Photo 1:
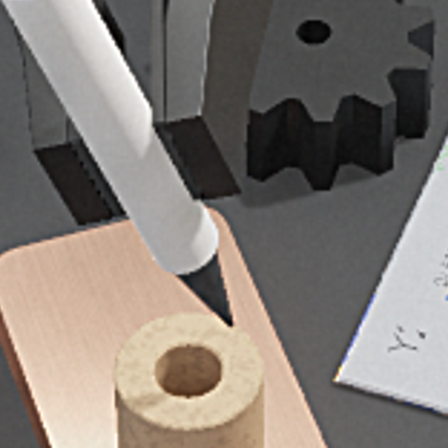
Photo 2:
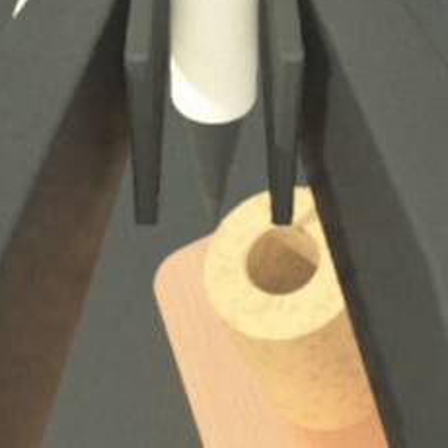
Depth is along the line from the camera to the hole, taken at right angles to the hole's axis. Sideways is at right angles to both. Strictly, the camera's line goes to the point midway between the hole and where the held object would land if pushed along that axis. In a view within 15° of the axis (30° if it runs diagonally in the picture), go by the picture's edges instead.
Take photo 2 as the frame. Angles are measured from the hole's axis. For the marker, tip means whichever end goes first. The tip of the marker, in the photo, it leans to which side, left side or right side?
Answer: left
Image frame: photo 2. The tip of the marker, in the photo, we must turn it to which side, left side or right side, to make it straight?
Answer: right
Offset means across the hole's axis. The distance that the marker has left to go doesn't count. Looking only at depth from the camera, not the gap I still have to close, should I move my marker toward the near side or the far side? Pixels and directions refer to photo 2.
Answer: Toward the near side.
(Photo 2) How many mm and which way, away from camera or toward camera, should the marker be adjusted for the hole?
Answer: 3.0 mm toward the camera.
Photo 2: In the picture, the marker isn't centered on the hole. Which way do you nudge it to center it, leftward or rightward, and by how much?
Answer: Rightward, 6.9 mm
